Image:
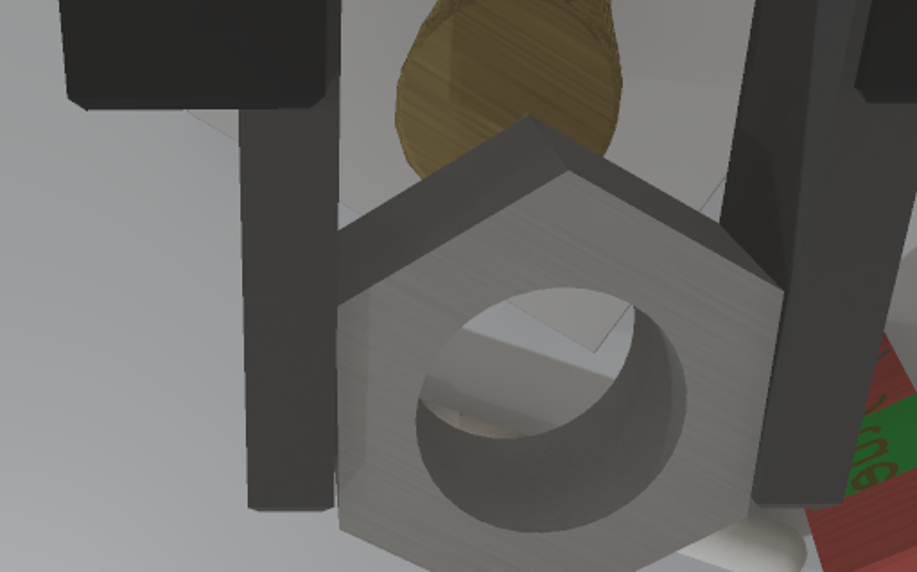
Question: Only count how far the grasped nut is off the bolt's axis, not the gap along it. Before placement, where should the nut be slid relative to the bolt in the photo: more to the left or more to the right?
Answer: It should be slid more to the left.

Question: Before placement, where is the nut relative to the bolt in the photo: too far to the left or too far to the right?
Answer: It's too far to the right.

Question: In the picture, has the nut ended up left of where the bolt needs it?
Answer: No

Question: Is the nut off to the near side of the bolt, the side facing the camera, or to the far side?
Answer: far

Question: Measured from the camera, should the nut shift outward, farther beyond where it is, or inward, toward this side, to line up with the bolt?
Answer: Inward

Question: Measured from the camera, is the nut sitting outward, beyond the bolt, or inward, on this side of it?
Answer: Outward

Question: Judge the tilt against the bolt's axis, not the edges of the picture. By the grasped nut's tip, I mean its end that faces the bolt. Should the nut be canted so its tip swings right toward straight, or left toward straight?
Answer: Right

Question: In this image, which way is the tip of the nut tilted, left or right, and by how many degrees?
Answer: Left, 11 degrees
